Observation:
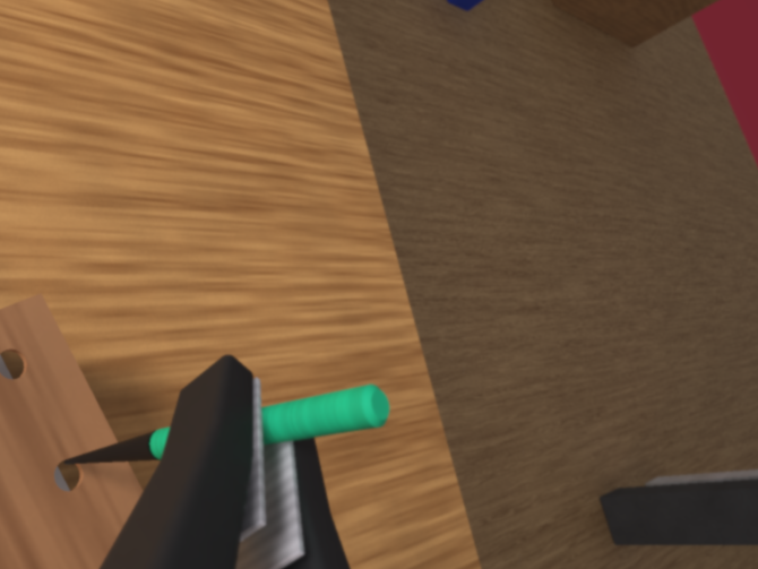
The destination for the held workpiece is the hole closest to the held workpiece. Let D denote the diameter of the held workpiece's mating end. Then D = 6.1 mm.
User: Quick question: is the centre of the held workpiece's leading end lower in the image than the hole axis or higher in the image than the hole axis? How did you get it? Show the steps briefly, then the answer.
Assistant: Tip at [66, 461], hole at [68, 475]
Gap along the axis ≈ 2.0 mm
Pushed straight in, it lands at [62, 463]
Its miss has a component of 13.4 px up in the image
Scale that way ≈ 4.1 px/mm
Offset = 13.4 / 4.1 = 3.3 mm
Answer: higher
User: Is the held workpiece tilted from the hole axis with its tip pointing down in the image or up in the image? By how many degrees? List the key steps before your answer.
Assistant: Tip at [66, 461]
50 mm back along its center line: [187, 439]
If it were straight, that would be at [182, 424]
The difference has a component of 15.8 px down in the image
At about 5.28 px/mm, that's 15.8 / 5.28 = 3.0 mm
Its back end leans asin(3.0 / 50) = 3° that way, so its tip points up in the image
Answer: up, 3°
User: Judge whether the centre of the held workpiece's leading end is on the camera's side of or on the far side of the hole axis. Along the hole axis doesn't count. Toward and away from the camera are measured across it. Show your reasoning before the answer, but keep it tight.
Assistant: Tip at [66, 461], hole at [68, 475]
Gap along the axis ≈ 2.0 mm
Pushed straight in, it lands at [62, 463]
Its miss has a component of 3.5 px towards the camera
Scale that way ≈ 3.78 px/mm
Offset = 3.5 / 3.78 = 0.9 mm
Answer: camera's side
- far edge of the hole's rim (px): [82, 470]
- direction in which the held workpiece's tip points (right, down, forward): [-0.66, 0.29, 0.69]
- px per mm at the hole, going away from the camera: 3.8
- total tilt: 3°
